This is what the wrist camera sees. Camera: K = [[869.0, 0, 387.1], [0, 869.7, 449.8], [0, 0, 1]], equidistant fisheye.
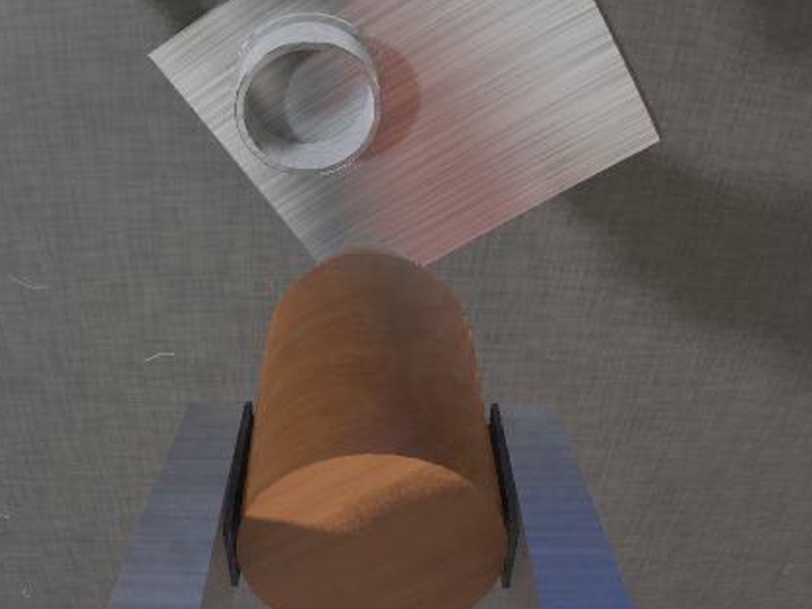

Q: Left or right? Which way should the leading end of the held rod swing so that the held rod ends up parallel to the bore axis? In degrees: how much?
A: 4 deg left
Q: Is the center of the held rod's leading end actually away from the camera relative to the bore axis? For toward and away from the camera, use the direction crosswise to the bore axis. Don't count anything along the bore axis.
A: no
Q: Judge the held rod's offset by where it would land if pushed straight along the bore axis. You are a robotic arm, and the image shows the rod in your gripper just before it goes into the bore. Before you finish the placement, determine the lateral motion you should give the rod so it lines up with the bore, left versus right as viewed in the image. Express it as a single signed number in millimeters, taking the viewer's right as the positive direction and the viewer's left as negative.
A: -8.3 mm
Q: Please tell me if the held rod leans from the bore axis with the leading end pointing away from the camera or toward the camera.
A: away
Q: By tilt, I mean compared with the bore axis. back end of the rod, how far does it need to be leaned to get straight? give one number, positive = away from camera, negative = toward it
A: +3°
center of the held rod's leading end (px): (368, 285)
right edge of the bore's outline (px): (374, 105)
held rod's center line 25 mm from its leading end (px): (369, 377)
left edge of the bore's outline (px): (243, 117)
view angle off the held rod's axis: 30 deg
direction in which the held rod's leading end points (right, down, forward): [-0.02, -0.65, 0.76]
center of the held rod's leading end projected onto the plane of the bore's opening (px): (343, 104)
